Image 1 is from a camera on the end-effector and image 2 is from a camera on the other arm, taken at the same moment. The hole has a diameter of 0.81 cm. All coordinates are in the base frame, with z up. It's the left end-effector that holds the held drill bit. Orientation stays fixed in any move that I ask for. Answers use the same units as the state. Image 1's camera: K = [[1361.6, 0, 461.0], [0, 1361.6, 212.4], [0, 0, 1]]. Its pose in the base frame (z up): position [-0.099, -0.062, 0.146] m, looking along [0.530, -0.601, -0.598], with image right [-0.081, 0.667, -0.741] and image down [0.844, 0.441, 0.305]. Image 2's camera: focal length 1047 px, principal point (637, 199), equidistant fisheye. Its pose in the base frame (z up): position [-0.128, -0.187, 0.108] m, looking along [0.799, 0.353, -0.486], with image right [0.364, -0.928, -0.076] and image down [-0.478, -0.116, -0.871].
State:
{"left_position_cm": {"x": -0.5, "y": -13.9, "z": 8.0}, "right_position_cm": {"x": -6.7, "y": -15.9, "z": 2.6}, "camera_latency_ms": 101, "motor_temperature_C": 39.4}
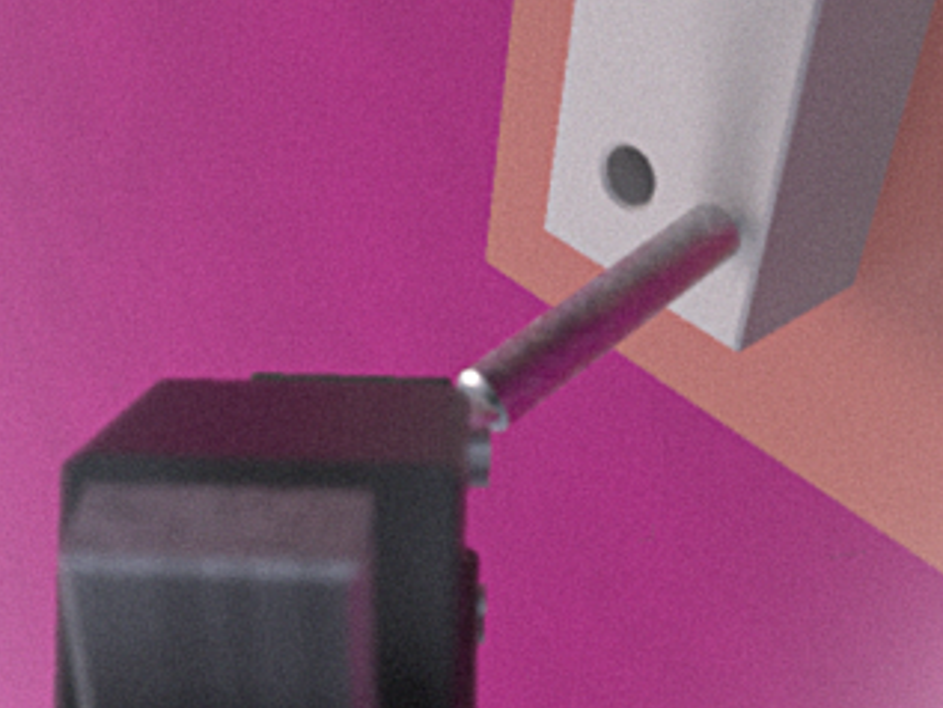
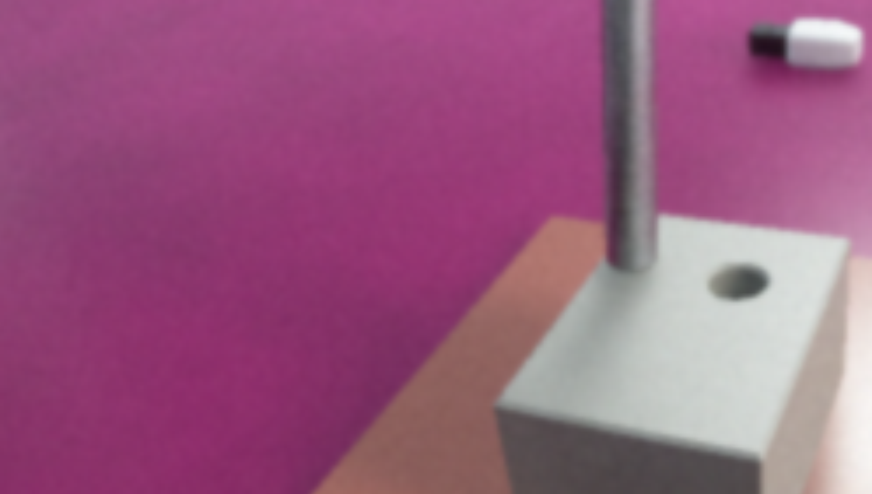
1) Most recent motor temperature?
39.4 C

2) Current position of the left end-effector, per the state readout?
{"x": -0.5, "y": -13.9, "z": 8.0}

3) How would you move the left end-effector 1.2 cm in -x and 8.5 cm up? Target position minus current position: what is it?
{"x": -1.2, "y": 0.0, "z": 8.5}
